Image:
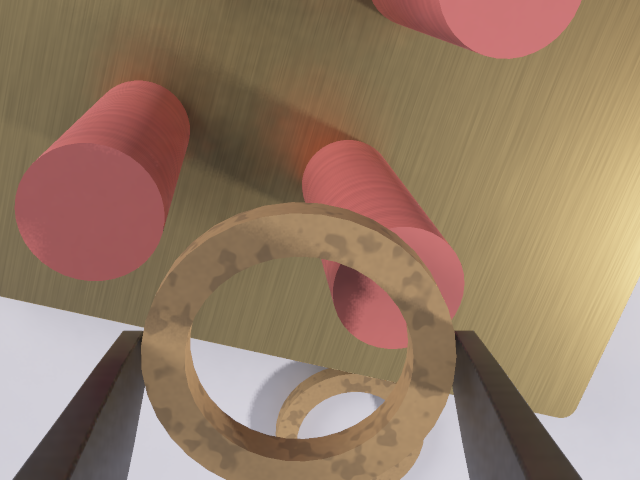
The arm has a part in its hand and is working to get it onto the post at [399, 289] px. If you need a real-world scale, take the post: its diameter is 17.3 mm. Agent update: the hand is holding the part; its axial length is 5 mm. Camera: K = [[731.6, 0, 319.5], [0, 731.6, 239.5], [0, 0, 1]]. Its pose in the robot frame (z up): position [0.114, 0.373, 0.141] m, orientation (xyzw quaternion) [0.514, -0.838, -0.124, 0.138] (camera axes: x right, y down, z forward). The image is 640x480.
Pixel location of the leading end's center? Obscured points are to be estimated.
[299, 345]
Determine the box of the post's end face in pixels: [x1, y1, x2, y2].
[333, 227, 464, 348]
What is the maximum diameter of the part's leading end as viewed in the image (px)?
298 px
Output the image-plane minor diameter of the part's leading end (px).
268 px
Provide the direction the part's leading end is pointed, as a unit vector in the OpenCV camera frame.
[-0.03, -0.32, 0.95]
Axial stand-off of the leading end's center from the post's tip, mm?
5 mm
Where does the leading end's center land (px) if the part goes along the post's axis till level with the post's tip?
[296, 326]
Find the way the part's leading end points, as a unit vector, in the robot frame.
[-0.06, -0.06, -1.00]
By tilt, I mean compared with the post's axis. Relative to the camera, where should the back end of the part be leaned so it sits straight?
Away from the camera
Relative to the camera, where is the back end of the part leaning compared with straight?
Toward the camera
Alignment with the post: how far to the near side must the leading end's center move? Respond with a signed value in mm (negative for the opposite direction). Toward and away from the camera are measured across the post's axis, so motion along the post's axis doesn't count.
1
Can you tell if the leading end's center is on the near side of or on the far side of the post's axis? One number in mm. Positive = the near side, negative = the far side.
-1
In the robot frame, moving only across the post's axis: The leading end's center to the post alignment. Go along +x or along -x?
-x
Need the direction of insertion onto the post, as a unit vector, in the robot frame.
[0.00, 0.00, -1.00]
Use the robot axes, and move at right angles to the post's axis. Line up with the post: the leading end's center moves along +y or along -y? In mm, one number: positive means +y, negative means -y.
-14
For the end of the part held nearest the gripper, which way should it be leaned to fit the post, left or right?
right
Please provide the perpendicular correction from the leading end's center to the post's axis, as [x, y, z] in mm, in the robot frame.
[-1.7, -14.0, 0.0]
